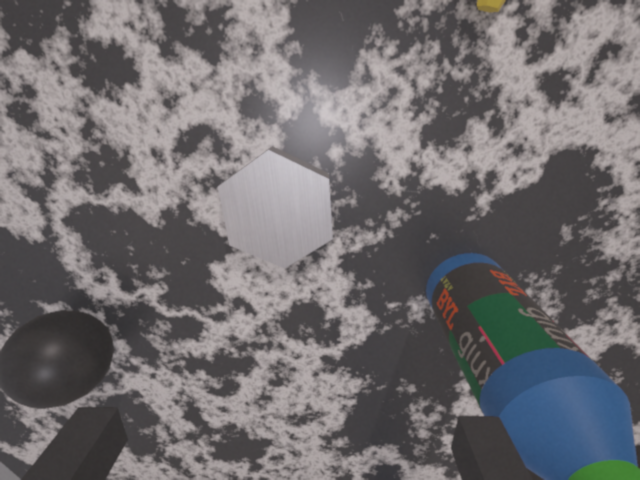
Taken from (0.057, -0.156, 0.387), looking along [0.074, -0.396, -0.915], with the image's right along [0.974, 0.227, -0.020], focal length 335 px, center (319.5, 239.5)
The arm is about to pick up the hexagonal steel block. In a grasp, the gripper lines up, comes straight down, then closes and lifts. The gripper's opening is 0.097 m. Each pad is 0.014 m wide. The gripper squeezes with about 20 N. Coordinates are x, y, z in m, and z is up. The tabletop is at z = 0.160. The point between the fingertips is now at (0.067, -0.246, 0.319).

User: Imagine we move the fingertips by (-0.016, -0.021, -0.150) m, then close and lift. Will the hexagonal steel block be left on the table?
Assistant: Yes.

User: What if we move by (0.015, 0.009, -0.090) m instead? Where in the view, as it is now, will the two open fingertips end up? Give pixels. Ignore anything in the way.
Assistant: (247, 264) and (428, 267)

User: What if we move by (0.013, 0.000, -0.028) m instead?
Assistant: (201, 360) and (459, 365)

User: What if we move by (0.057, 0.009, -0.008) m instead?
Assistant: (318, 410) and (622, 417)

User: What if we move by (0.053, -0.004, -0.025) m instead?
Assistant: (303, 393) and (559, 399)

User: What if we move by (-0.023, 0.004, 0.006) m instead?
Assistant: (26, 413) and (385, 422)

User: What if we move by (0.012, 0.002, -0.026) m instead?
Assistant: (197, 358) and (460, 364)

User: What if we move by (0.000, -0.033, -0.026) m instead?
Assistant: (161, 417) and (398, 423)
